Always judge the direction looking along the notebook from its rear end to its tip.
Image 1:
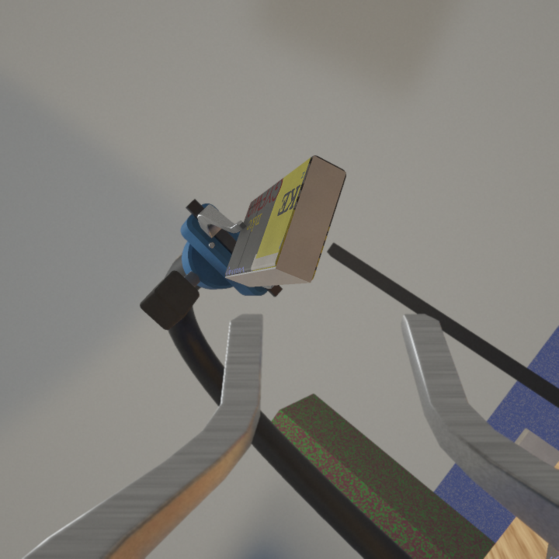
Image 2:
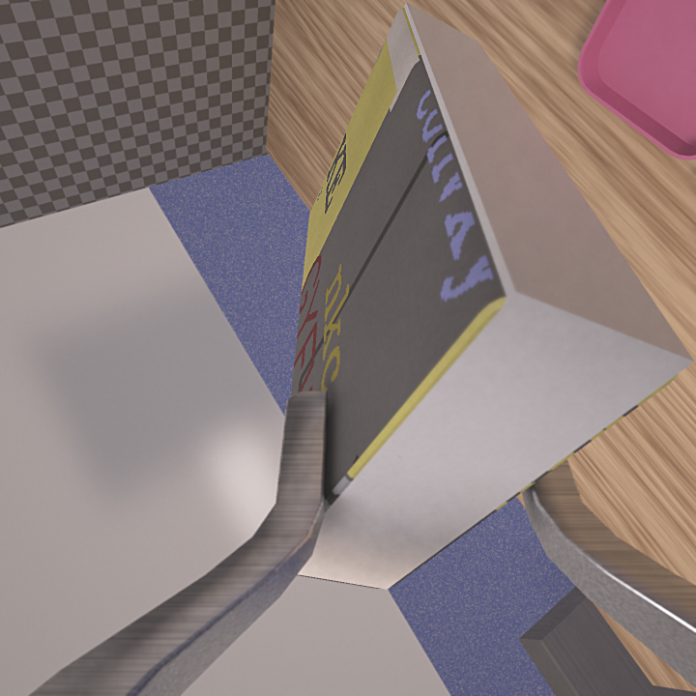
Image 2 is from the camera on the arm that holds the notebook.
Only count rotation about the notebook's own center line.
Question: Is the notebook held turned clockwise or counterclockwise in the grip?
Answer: clockwise
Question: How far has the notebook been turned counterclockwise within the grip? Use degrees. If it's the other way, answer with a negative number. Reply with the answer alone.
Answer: -23.9
